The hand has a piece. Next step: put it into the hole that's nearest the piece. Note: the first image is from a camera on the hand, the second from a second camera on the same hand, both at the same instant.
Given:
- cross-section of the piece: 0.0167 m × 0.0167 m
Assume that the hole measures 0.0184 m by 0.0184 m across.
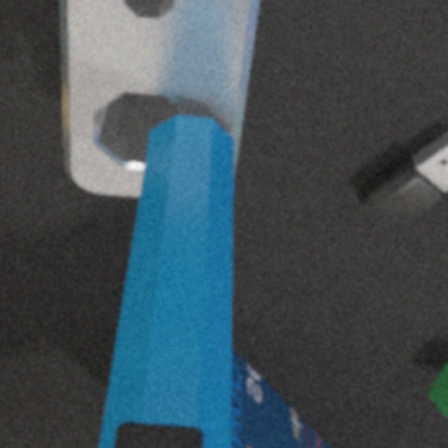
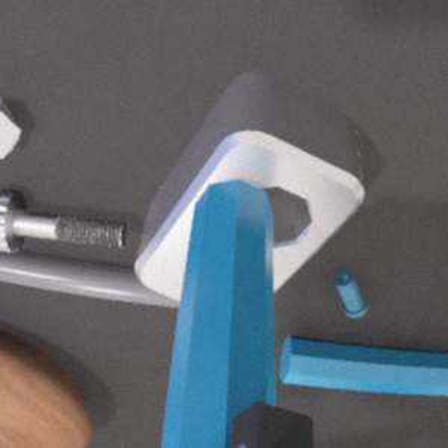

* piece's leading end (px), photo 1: [190, 147]
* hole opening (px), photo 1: [142, 132]
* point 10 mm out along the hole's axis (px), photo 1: [136, 167]
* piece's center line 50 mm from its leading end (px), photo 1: [167, 412]
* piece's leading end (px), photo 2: [233, 209]
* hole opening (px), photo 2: [271, 219]
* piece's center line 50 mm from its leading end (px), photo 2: [222, 397]
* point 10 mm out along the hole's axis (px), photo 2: [269, 250]
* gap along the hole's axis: 3 mm
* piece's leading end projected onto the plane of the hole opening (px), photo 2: [234, 201]
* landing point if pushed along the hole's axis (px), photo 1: [191, 138]

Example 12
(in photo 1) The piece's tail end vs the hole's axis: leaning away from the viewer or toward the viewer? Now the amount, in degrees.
away, 4°

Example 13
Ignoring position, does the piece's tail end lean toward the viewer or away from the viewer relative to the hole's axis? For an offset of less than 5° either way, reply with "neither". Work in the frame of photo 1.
neither

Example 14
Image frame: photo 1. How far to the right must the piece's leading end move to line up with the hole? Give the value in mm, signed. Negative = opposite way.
-10

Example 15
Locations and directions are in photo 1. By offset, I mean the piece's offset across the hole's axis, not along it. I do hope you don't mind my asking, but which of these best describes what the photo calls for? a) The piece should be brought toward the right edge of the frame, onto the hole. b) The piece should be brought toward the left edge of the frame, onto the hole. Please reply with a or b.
b

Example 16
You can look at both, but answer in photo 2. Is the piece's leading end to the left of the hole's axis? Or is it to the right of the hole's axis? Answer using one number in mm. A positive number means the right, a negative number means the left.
-9

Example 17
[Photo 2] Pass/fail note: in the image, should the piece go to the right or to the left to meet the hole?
To the right
